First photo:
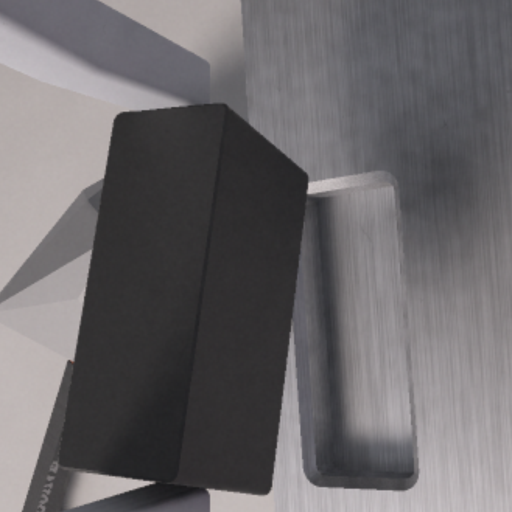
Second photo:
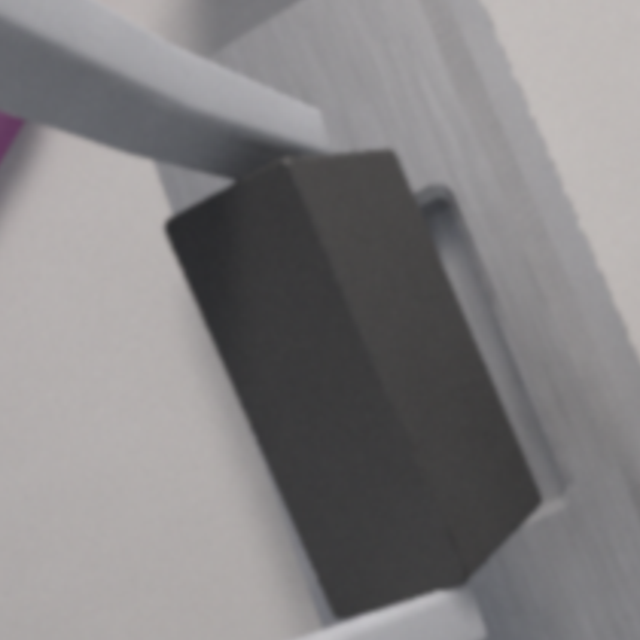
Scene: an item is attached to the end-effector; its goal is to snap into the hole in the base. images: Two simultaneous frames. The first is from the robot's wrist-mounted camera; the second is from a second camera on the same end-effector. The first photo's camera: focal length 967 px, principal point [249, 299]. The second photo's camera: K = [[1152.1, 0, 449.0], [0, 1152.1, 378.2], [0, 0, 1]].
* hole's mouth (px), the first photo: [349, 332]
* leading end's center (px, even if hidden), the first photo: [237, 326]
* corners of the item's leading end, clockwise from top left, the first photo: [209, 178], [308, 173], [269, 494], [166, 481]
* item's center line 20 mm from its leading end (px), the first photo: [178, 300]
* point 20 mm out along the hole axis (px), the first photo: [293, 336]
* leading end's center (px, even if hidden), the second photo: [411, 351]
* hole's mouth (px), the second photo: [446, 364]
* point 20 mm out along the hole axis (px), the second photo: [402, 355]
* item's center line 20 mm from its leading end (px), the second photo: [349, 380]
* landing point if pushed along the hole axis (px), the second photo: [476, 365]
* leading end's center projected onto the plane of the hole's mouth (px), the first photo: [326, 321]

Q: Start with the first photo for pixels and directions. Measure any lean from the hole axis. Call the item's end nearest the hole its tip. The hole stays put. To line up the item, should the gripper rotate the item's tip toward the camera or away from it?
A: Rotate the tip 9.0° toward the camera.

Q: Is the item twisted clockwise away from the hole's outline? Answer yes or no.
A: Yes

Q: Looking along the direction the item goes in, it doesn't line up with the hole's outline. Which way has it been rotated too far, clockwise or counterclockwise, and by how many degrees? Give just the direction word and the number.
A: clockwise 4.3

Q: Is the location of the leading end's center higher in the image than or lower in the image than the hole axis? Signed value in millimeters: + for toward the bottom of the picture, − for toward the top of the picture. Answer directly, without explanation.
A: -2.4

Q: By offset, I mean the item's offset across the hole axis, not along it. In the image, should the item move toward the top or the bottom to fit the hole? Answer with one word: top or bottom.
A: bottom

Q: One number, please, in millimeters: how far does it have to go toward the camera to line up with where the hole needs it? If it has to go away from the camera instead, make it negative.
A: +5.0 mm

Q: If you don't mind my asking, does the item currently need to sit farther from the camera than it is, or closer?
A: closer
